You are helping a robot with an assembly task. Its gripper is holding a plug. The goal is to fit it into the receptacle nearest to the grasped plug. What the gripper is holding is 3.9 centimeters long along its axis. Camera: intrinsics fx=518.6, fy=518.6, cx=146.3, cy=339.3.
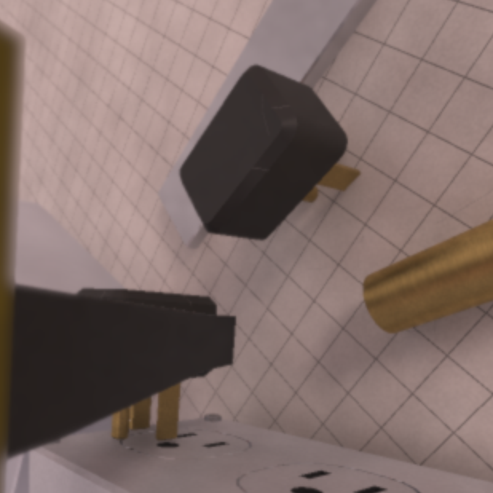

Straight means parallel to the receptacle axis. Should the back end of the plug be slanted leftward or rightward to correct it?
It should be slanted leftward.
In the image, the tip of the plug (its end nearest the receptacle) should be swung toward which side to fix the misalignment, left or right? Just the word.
right
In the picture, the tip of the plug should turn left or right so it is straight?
right
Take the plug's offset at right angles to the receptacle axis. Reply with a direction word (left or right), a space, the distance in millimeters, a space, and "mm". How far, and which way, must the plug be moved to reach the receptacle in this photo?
right 13.0 mm
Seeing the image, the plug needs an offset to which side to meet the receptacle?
The right
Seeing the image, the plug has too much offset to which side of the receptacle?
The left
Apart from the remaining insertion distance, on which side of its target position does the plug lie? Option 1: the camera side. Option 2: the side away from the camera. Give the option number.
2
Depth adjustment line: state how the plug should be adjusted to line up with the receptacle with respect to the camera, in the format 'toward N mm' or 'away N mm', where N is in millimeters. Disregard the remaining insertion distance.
toward 3.7 mm
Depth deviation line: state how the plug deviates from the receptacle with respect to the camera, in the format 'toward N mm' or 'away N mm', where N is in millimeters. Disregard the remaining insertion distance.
away 3.7 mm
